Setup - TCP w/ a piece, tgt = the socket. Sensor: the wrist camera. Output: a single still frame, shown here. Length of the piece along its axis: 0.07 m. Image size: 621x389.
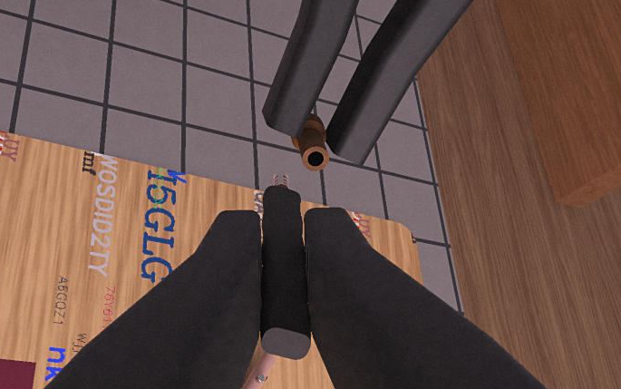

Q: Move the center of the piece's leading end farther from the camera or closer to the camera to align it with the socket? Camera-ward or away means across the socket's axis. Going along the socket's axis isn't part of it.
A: closer
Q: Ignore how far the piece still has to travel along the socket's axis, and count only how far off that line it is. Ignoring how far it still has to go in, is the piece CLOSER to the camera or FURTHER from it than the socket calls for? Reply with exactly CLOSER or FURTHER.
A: FURTHER
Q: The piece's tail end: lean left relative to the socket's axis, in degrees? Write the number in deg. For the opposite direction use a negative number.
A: 4
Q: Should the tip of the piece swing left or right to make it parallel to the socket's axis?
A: left
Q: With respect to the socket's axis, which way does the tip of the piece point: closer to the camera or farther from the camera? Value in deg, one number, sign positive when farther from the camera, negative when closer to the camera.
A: 1
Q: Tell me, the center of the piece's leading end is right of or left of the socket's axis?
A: left
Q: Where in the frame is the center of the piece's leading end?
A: (280,177)
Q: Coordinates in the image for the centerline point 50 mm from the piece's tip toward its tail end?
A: (284,280)
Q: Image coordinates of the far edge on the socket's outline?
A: (317,166)
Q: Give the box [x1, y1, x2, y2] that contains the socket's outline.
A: [307, 151, 323, 166]
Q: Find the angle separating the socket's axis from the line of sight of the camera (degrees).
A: 25°
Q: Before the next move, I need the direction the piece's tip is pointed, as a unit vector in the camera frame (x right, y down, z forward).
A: [0.01, -0.42, 0.91]
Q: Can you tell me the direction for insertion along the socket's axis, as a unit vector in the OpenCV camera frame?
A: [-0.06, -0.42, 0.91]
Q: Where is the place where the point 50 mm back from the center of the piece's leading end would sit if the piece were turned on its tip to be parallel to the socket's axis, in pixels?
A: (299,281)
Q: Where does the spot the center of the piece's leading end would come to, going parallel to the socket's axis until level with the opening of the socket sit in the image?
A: (280,175)
